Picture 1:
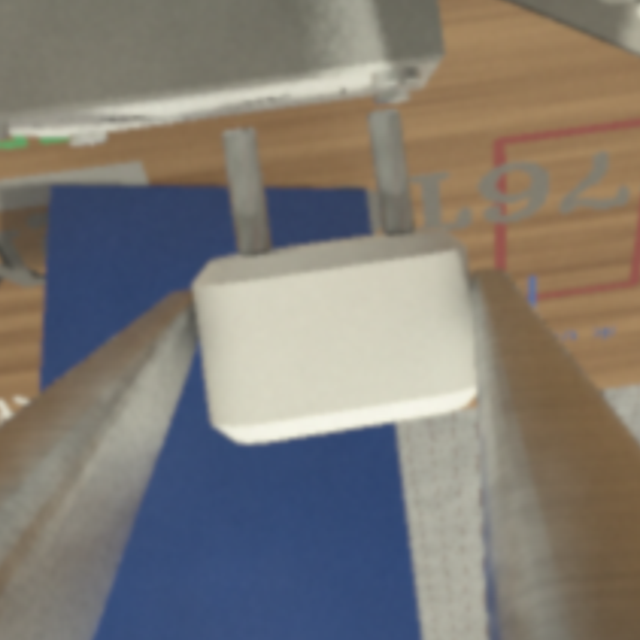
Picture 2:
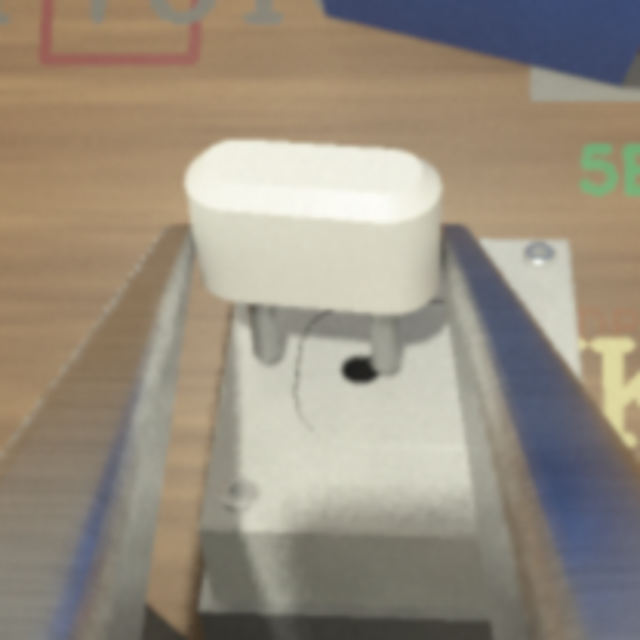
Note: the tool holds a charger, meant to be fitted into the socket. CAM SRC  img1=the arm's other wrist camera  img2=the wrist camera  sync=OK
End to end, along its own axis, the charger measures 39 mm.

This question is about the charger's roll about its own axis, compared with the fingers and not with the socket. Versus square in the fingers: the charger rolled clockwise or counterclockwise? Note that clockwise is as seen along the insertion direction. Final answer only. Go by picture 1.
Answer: clockwise

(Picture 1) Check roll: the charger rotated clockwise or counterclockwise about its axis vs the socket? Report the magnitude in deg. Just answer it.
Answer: 6° clockwise

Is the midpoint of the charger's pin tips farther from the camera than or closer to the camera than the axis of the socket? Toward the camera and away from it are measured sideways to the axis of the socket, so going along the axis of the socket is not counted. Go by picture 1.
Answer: closer

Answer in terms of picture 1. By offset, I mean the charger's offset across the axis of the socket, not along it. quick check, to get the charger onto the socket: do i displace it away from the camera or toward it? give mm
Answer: away from the camera, 2.4 mm
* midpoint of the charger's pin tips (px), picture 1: (311,120)
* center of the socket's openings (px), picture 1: (194,108)
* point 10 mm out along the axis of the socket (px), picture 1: (205,184)
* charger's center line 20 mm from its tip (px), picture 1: (331,272)
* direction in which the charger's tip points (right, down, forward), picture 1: [-0.13, -0.99, -0.01]
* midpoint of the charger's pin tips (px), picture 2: (325,358)
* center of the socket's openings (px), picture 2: (420,370)
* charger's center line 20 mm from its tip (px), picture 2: (318,267)
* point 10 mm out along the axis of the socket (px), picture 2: (420,327)
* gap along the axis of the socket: 3.5 mm
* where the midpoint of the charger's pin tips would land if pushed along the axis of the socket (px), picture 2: (326,373)
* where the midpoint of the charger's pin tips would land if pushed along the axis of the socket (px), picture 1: (307,93)
